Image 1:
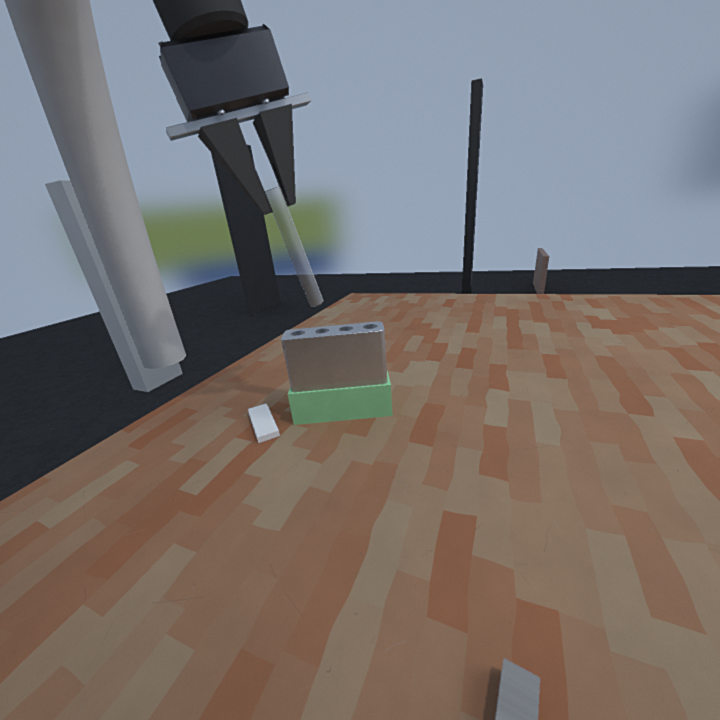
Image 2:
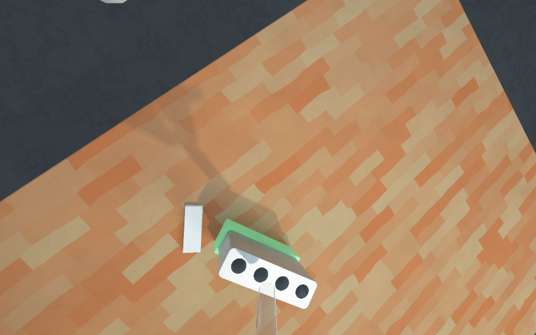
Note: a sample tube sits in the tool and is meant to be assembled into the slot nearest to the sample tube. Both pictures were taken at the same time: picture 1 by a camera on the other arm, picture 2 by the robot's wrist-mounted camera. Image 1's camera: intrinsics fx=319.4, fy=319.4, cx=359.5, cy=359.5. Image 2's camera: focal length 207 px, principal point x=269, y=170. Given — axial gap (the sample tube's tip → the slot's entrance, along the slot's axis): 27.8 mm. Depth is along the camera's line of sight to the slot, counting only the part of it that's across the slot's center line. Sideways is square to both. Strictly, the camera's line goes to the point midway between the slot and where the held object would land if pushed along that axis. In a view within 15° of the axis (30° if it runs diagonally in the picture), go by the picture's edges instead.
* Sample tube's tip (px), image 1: x=316, y=303
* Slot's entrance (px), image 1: x=321, y=330
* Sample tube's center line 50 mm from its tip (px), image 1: x=297, y=253
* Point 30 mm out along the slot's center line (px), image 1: x=317, y=301
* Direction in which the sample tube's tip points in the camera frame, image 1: [0.29, 0.82, 0.48]
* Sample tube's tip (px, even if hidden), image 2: x=266, y=289
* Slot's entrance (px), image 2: x=261, y=274
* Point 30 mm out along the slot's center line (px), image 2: x=268, y=292
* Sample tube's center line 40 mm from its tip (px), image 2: x=266, y=324
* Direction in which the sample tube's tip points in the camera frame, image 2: [0.00, 0.00, 1.00]
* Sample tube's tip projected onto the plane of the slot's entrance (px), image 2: x=260, y=273
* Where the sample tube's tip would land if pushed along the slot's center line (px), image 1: x=320, y=330

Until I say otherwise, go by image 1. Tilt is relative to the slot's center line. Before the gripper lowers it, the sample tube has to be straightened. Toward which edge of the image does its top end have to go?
Right

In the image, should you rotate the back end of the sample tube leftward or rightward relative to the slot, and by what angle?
Rightward, 13°

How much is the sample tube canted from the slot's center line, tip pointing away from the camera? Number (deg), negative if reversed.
4

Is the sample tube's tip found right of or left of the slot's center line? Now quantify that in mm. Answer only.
Left, 1.0 mm

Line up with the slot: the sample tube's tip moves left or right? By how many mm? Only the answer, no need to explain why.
Right, 1.0 mm

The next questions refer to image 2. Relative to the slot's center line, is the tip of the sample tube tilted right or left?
Right

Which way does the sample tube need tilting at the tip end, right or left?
Left
